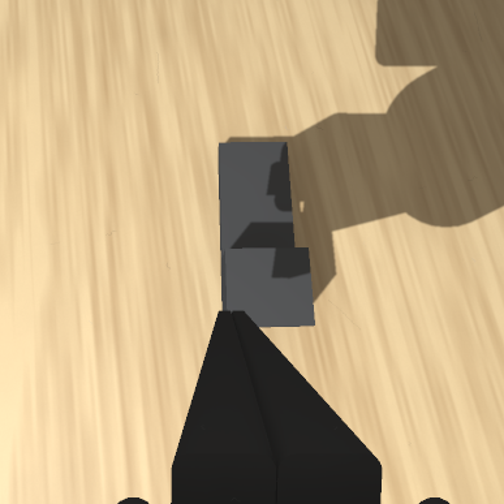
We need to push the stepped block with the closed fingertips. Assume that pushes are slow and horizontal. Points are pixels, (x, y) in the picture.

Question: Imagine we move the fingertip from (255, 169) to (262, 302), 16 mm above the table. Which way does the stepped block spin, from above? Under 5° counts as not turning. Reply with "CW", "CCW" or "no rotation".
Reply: no rotation
